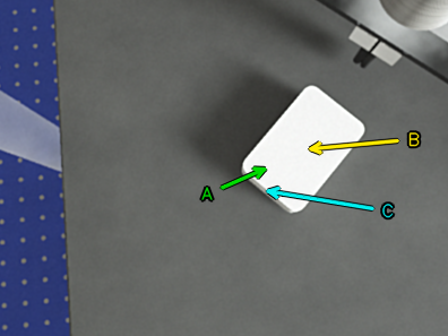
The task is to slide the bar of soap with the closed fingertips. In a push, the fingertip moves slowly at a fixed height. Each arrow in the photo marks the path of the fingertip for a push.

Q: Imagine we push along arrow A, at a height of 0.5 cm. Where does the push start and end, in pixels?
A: From [222, 187] to [264, 169]

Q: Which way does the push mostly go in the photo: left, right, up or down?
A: right

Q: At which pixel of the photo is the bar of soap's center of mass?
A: [301, 150]

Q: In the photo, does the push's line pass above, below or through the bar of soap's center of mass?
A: Through it

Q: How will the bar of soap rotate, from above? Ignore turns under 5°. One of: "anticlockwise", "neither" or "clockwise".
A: neither
